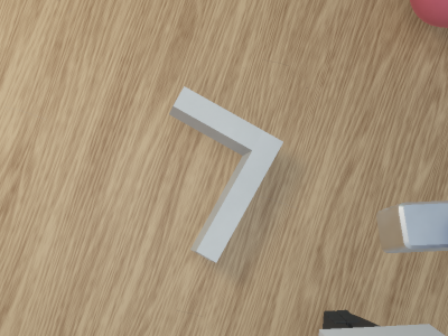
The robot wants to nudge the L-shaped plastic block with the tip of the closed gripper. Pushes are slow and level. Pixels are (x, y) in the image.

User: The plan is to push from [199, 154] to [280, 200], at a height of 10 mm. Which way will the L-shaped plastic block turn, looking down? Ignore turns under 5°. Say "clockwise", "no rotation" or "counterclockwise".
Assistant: no rotation
